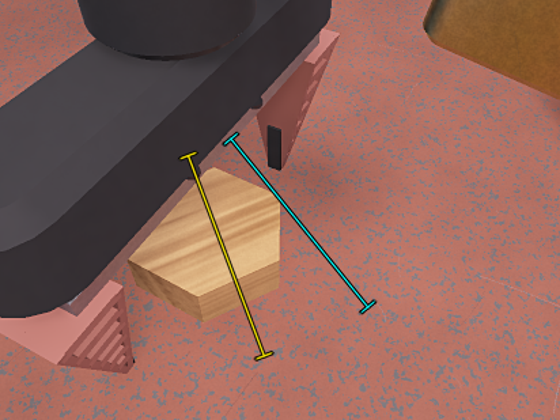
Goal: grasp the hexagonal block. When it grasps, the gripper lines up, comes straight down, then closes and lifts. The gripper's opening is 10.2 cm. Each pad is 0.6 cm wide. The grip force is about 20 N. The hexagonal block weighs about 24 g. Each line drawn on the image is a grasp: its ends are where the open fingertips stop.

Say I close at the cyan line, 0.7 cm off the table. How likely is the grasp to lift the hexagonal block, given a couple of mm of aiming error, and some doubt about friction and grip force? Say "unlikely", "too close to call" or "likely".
unlikely
